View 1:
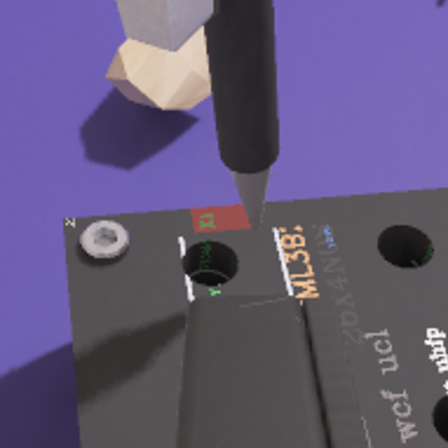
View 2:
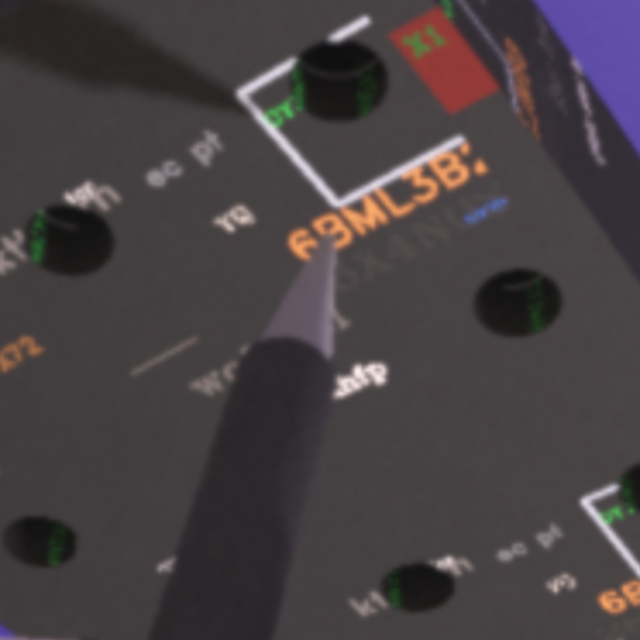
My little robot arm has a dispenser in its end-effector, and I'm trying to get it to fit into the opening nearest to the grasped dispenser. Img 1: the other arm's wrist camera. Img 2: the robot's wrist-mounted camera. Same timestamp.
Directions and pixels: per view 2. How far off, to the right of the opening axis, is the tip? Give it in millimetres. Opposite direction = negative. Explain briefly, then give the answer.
Tip at [328, 238], opening at [338, 81]
Gap along the axis ≈ 12.2 mm
Pushed straight in, it lands at [326, 144]
Its miss has a component of 13.7 px to the left
Scale that way ≈ 12.96 px/mm
Offset = 13.7 / 12.96 = 1.1 mm
Answer: -1.1
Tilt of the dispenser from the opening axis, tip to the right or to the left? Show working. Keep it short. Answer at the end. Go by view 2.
Tip at [328, 238]
30 mm back along its center line: [246, 516]
If it were straight, that would be at [331, 544]
The difference has a component of 84.0 px to the left
At about 16.57 px/mm, that's 84.0 / 16.57 = 5.1 mm
Its rear end leans asin(5.1 / 30) = 10° that way, so its tip points to the right
Answer: right
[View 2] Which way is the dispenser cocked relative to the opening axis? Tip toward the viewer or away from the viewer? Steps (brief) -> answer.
If it were straight, the dispenser would be seen about 38° from end-on
It's seen about 35° from end-on
Its rear end leans 38 - 35 = 3° toward the viewer, so its tip points away from the viewer
Answer: away
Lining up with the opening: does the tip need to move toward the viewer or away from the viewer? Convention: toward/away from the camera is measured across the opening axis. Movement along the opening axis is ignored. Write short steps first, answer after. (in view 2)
View 2: tip at [328, 238], opening at [338, 81]
View 1: tip at [255, 227], opening at [210, 263]
Let g be the gap along the axis, d the offset away from view 2's camera, and s the offset to the right in view 2
s ≈ -1.1 mm
In view 2 it looks 11.6 mm out along the axis: 0.54 g + 0.84 d + 0.01 s = 11.6
In view 1 it looks 4.9 mm out along the axis: 0.61 g - 0.28 d + 0.74 s = 4.9
Solving: g = 12.1 mm, d = 6.0 mm
Answer: toward
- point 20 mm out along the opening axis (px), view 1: [219, 162]
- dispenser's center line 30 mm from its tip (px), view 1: [242, 70]
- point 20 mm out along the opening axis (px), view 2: [343, 240]
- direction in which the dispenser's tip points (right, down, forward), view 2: [0.22, -0.75, 0.63]
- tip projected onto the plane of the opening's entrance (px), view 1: [247, 285]
